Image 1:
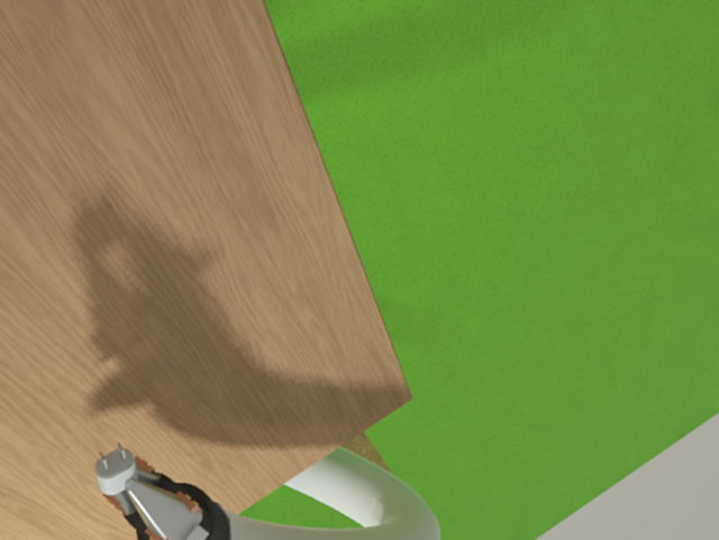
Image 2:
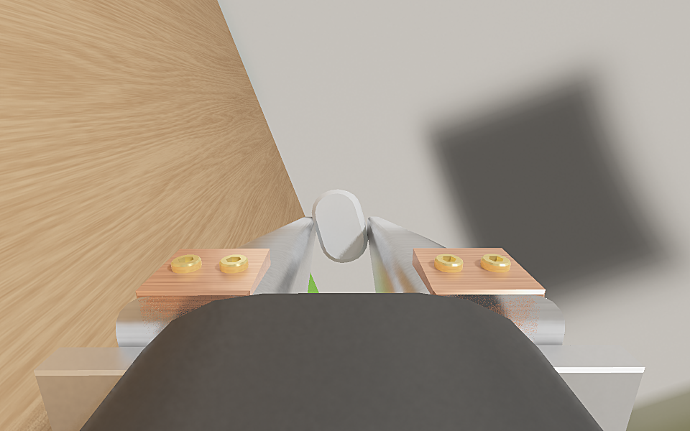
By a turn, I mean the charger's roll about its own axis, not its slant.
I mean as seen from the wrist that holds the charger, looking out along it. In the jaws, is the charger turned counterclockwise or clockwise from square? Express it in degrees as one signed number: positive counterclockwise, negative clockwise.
16
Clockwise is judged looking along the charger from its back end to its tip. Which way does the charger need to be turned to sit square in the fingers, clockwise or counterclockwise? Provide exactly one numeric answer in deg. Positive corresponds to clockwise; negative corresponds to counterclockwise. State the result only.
16
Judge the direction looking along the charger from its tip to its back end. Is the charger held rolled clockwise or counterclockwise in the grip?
clockwise
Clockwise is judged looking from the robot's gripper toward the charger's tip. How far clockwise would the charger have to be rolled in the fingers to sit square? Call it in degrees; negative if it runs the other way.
16
